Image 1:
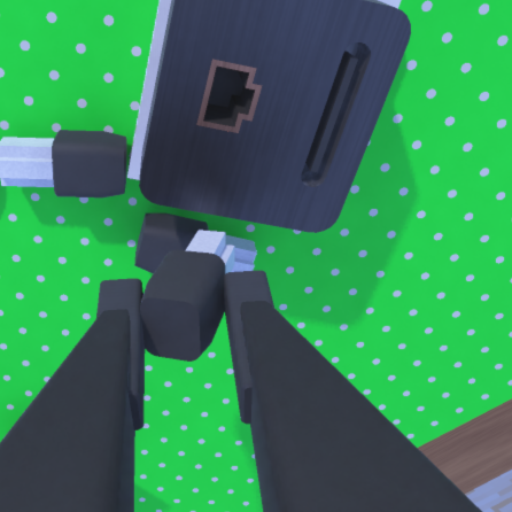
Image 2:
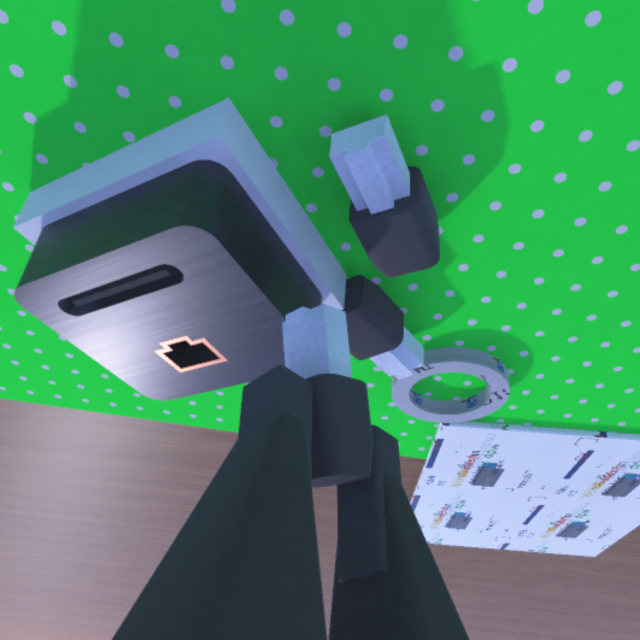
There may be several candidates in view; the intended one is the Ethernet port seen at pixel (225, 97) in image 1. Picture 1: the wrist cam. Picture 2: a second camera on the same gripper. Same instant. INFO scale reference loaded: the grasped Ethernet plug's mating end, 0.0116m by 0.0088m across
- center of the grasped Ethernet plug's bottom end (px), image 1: [212, 252]
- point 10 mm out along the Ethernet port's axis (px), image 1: [230, 111]
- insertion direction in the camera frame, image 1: [0.01, -0.50, 0.87]
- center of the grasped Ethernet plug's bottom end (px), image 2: [313, 316]
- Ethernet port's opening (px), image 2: [191, 355]
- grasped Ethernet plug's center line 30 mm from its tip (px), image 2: [326, 461]
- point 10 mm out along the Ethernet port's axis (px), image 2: [183, 391]
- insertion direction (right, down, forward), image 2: [0.08, -0.86, 0.50]
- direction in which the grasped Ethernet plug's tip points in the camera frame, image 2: [-0.09, -0.97, 0.25]
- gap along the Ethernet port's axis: 3 mm
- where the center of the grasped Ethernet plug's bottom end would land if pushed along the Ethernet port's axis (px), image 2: [314, 303]
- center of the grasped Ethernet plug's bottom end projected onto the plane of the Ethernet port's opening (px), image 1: [211, 245]
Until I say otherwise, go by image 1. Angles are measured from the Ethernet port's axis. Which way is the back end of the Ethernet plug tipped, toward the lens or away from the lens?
Toward the lens
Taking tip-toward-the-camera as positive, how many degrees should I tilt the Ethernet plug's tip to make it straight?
6.9 degrees
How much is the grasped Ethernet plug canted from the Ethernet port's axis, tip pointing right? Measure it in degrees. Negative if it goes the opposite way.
17.3
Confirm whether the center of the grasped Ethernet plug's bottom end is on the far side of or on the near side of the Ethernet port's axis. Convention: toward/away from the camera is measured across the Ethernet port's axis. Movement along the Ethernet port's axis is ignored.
far side
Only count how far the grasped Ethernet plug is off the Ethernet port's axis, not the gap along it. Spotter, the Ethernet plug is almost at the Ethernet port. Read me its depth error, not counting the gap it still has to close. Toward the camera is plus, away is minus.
-36 mm
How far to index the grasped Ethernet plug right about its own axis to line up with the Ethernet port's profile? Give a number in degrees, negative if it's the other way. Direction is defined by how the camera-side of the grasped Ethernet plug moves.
15.6
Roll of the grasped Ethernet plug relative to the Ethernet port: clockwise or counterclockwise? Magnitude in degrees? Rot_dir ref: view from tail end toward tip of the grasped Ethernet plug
counterclockwise, 15.6°
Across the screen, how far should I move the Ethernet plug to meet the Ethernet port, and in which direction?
10 mm to the right
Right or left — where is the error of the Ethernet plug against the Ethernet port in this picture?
Left
